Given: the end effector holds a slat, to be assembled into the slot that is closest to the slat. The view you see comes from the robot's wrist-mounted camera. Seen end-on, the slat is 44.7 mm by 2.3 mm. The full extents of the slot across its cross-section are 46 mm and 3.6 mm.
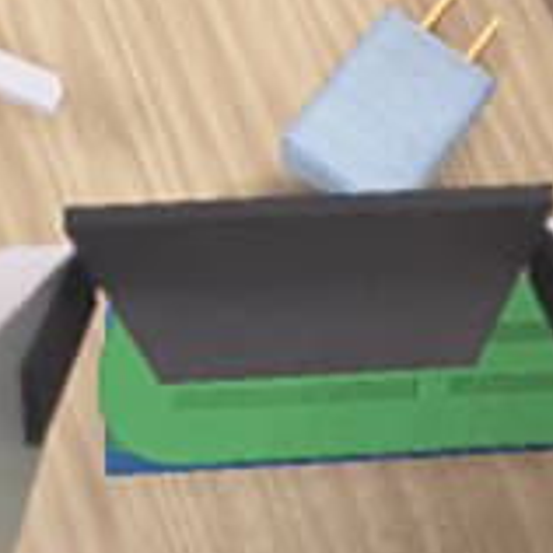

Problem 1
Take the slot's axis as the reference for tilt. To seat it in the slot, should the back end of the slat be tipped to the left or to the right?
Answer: right

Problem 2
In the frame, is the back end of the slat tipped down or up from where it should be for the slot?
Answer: up

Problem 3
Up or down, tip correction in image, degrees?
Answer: Up 7°

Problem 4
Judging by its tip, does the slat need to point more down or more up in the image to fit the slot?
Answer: up
